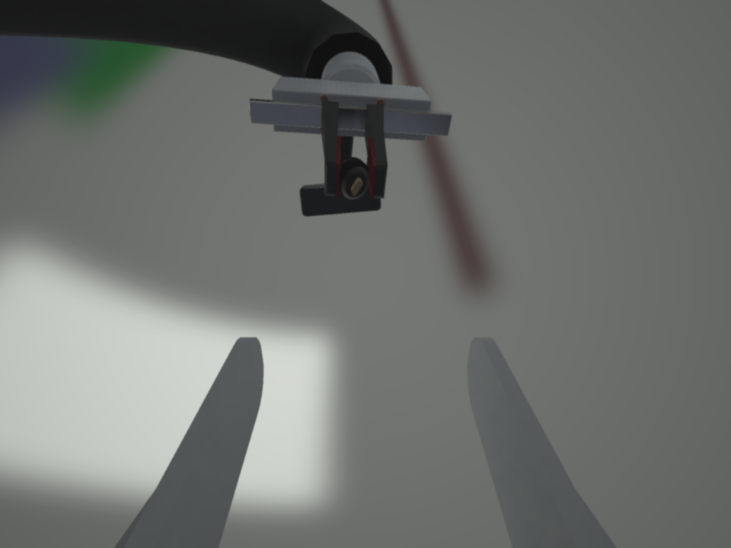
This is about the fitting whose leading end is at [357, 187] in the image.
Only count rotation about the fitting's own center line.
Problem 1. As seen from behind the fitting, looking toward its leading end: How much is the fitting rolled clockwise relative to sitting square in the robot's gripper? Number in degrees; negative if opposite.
-28
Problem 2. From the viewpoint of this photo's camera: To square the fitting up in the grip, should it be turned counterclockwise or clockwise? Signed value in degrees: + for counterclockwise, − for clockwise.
28
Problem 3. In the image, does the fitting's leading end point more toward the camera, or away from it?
Toward
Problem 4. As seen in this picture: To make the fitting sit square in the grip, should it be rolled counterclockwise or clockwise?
Counterclockwise
